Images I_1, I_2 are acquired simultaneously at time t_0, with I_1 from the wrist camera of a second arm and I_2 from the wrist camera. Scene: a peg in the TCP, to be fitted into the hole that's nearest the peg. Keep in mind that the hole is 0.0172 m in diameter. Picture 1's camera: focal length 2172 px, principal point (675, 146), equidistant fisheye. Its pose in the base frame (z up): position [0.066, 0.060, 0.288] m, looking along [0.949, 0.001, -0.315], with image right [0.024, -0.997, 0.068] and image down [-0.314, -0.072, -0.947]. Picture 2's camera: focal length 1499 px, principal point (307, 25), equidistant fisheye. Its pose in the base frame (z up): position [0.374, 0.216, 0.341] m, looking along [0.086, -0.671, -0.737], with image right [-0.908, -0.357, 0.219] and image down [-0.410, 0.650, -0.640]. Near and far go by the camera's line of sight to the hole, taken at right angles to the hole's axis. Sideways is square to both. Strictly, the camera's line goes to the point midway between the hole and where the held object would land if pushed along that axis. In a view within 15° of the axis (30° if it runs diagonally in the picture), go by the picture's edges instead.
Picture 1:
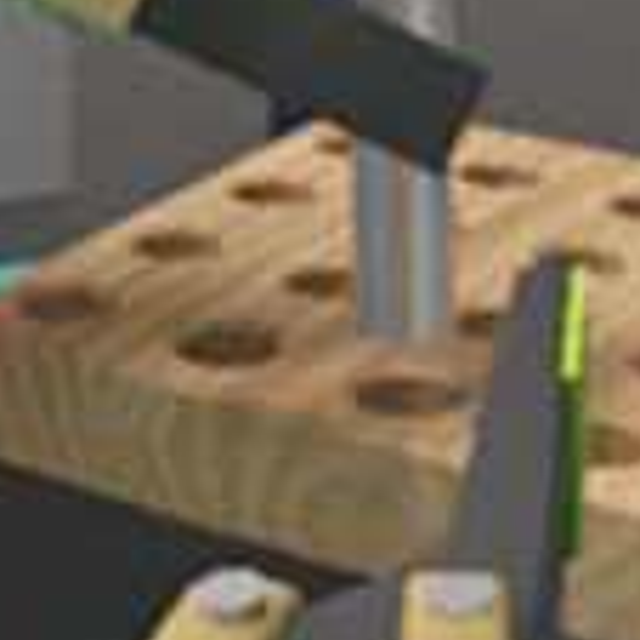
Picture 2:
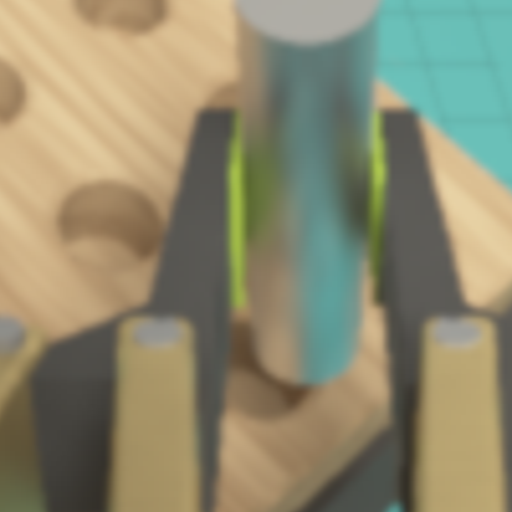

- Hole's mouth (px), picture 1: (407, 390)
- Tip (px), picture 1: (405, 330)
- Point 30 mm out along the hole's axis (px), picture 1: (411, 212)
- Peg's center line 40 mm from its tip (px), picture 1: (401, 71)
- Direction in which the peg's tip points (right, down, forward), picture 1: [0.00, 0.99, 0.11]
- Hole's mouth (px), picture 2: (262, 362)
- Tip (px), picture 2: (307, 337)
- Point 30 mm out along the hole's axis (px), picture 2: (305, 262)
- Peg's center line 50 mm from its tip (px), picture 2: (307, 129)
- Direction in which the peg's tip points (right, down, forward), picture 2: [0.00, 0.66, 0.75]
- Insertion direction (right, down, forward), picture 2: [-0.22, 0.64, 0.74]
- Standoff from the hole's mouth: 12.1 mm
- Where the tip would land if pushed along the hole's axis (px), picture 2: (289, 374)
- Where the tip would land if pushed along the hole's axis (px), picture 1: (403, 402)
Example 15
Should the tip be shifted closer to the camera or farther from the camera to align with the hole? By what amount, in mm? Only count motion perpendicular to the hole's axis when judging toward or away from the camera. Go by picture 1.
Farther, 4.5 mm
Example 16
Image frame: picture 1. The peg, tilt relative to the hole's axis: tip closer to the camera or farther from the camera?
Closer
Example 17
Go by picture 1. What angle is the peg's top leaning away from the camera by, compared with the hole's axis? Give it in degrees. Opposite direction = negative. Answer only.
12
